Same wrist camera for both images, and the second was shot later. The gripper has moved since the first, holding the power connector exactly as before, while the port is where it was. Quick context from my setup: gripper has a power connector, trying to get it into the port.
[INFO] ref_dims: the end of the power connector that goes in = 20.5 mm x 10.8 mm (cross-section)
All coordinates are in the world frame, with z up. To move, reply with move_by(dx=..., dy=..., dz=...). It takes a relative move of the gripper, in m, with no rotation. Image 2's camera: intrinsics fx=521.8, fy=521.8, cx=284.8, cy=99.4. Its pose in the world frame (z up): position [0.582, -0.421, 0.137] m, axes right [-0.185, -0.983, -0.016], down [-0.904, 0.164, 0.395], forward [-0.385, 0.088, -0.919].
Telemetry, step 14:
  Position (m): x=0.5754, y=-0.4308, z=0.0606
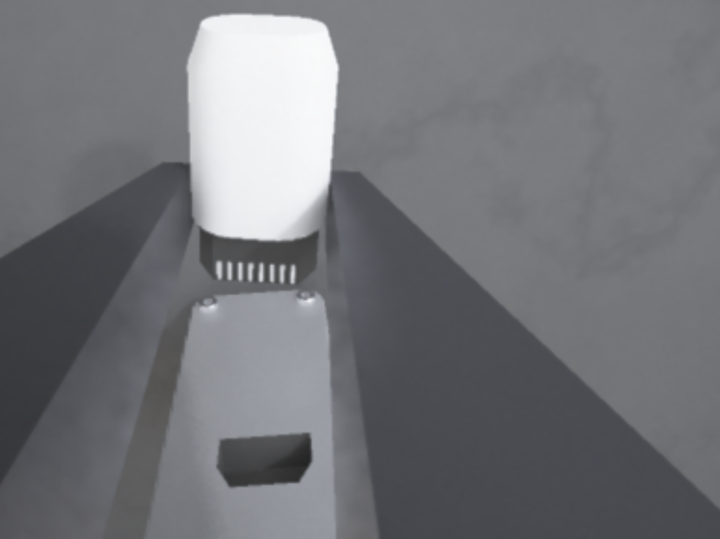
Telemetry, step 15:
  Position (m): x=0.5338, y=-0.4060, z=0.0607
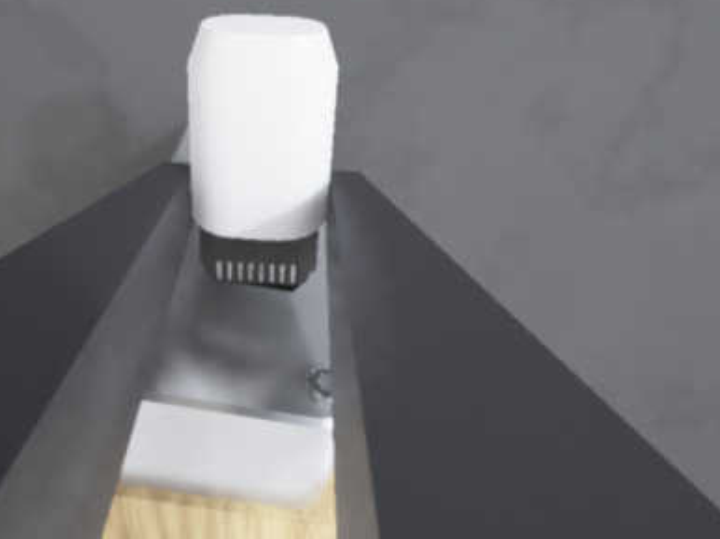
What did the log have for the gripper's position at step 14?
x=0.5754, y=-0.4308, z=0.0606
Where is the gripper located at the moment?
x=0.5338, y=-0.4060, z=0.0607
